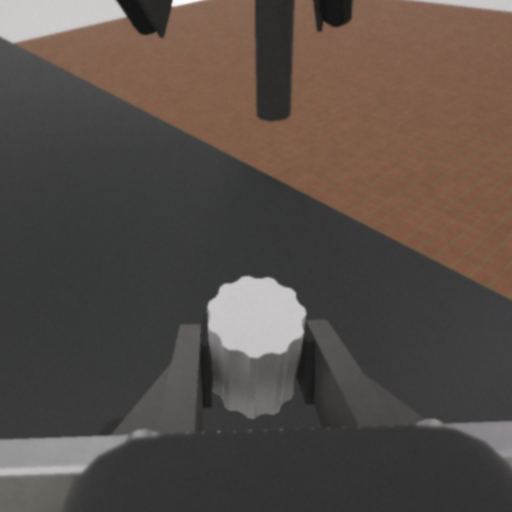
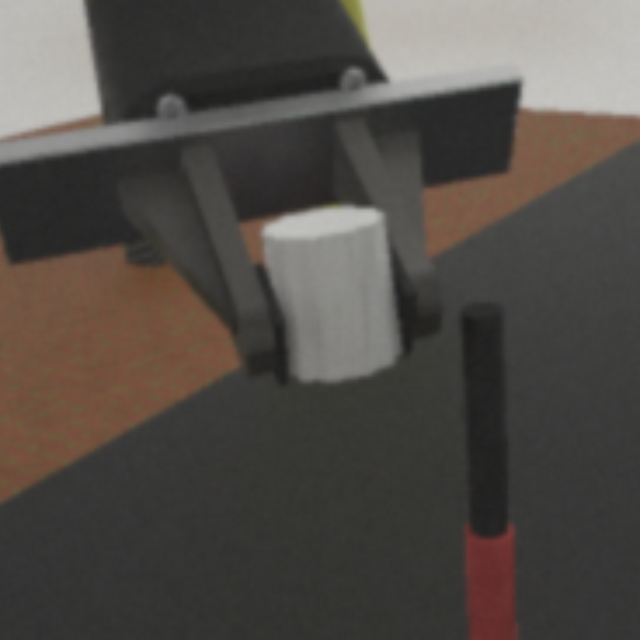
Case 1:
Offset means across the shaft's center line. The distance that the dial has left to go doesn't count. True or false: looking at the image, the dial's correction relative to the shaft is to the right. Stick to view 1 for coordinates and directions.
False
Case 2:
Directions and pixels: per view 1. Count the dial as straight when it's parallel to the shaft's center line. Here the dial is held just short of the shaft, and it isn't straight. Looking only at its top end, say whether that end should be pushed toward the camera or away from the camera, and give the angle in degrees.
Away from the camera, 5°
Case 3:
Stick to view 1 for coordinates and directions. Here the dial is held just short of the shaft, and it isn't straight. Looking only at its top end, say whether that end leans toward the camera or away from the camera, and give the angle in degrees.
Toward the camera, 5°
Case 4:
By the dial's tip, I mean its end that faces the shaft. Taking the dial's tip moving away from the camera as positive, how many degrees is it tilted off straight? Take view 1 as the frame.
5°
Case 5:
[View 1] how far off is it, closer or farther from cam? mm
farther, 5.5 mm
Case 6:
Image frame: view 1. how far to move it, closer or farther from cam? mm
closer, 5.5 mm
